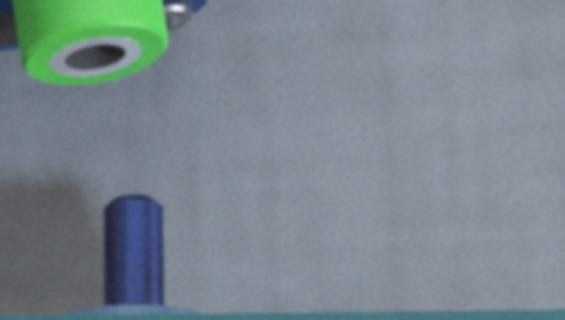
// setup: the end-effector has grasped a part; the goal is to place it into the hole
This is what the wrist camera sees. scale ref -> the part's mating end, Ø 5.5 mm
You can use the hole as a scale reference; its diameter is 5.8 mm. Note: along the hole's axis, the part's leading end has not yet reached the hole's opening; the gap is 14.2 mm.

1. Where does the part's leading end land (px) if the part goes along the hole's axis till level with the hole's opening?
[111, 54]
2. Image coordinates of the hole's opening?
[95, 57]
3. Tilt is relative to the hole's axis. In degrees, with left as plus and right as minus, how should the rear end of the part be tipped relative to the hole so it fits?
-7.6°
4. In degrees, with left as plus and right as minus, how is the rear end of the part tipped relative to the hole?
+7.6°
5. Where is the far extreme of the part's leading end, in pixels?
[133, 206]
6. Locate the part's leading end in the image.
[133, 200]
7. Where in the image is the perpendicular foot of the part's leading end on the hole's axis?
[116, 202]
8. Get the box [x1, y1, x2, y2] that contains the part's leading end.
[112, 194, 154, 206]
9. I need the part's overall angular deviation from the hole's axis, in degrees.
7.7°
